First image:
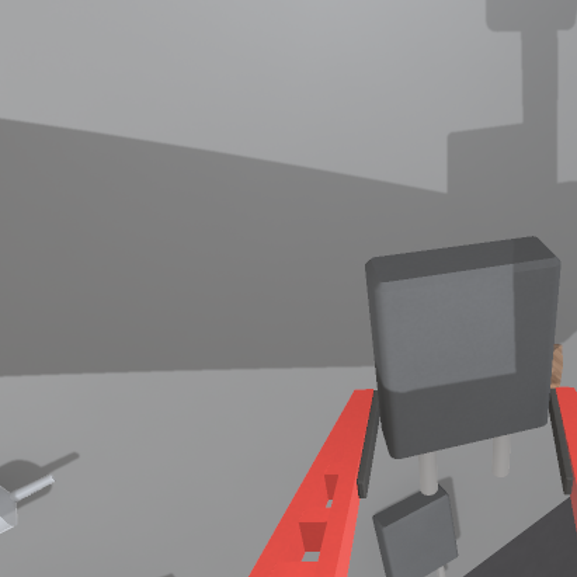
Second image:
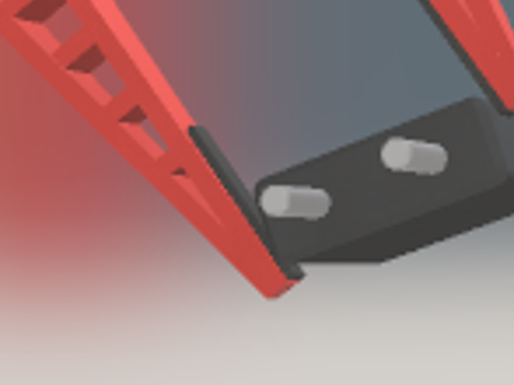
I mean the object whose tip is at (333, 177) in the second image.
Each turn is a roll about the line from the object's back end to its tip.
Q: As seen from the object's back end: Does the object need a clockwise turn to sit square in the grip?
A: yes
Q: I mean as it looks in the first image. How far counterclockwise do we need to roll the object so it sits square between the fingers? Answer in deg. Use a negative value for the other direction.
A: -17.0
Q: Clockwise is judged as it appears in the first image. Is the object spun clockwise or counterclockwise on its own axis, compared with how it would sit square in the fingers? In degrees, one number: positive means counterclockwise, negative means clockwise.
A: 17.0
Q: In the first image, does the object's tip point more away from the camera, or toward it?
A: away
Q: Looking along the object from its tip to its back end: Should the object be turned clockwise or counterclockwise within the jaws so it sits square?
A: counterclockwise
